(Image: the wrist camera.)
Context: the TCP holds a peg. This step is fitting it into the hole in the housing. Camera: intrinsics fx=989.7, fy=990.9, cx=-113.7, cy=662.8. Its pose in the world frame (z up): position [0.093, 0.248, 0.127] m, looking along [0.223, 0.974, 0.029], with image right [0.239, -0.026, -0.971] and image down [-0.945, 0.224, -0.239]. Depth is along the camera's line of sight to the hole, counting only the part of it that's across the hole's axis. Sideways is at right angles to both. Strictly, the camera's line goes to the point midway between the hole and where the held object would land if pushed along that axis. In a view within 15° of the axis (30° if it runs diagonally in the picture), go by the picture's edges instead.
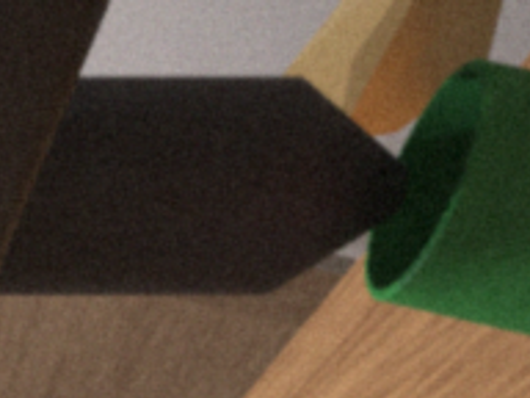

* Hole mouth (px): x=419, y=184
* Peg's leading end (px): x=395, y=190
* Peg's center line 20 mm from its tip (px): x=232, y=190
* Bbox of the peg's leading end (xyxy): [383, 162, 408, 216]
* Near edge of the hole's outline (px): x=454, y=192
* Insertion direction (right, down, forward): [0.97, 0.24, -0.03]
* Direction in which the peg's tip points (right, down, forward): [1.00, 0.00, 0.00]
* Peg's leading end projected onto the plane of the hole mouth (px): x=412, y=194
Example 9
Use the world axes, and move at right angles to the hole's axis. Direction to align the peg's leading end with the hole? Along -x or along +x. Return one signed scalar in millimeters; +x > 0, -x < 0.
+0.1
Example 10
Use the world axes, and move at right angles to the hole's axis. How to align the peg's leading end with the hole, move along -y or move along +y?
-y
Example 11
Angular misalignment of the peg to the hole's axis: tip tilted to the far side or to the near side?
Far side
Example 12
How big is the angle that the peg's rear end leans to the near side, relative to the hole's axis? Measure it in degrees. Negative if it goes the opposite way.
+8
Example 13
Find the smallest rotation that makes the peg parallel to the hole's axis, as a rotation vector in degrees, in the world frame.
[2, 14, 0]
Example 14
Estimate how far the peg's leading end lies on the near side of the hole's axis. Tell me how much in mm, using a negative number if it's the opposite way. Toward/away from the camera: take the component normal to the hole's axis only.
-1.0
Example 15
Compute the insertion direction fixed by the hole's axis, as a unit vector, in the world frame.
[0.00, 0.00, -1.00]
